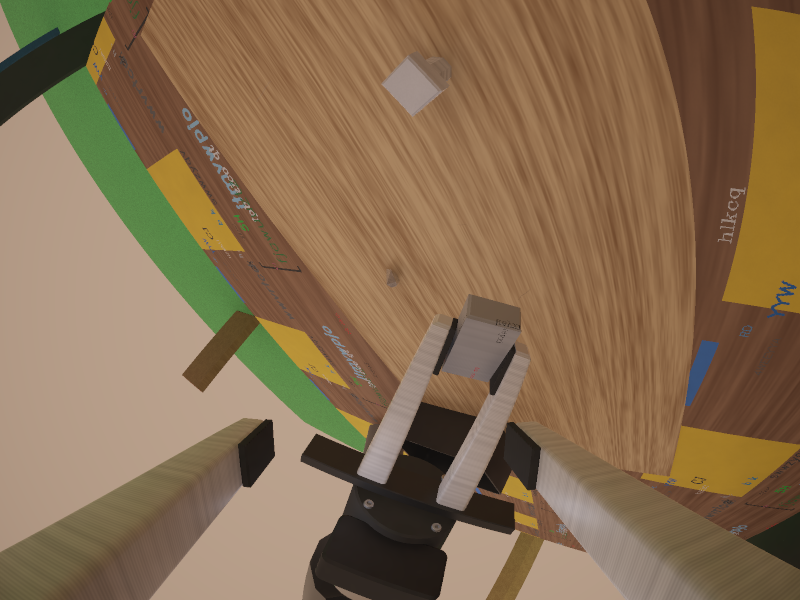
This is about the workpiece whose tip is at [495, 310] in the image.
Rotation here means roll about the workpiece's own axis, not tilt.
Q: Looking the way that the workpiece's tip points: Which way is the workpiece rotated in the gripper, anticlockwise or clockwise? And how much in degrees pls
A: clockwise, 7°
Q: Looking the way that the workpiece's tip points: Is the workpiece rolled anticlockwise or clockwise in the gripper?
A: clockwise
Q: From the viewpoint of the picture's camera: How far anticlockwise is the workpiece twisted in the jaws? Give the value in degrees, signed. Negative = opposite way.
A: 7
